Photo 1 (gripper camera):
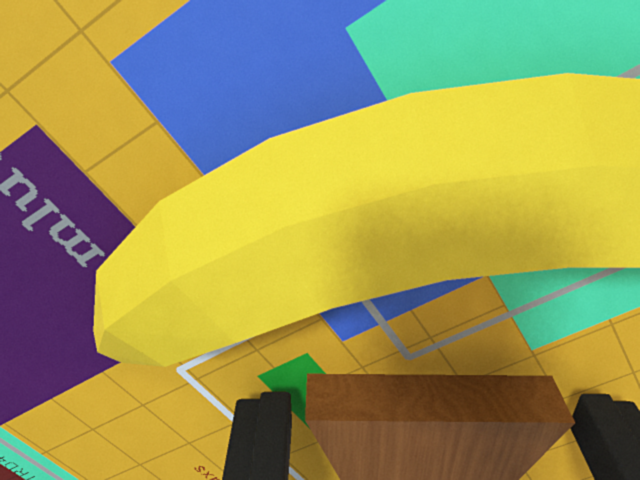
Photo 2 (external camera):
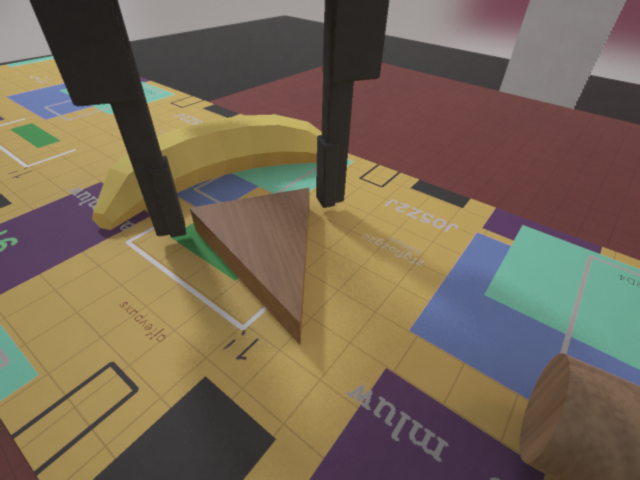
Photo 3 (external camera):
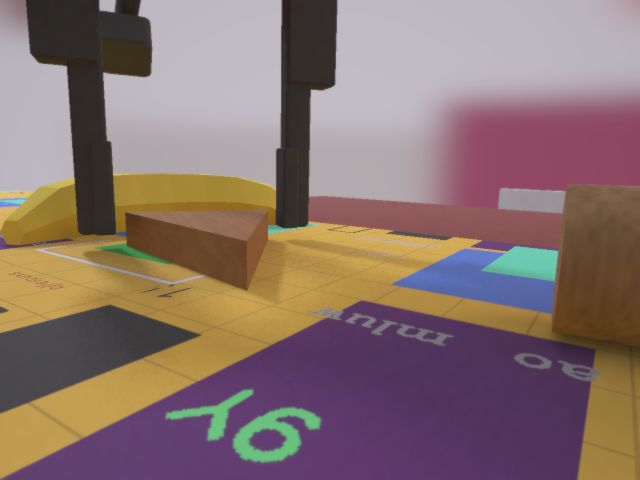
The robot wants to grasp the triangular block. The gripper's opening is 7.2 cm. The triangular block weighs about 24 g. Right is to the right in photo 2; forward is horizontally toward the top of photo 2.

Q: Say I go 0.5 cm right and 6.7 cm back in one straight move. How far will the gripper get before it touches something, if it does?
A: All the way
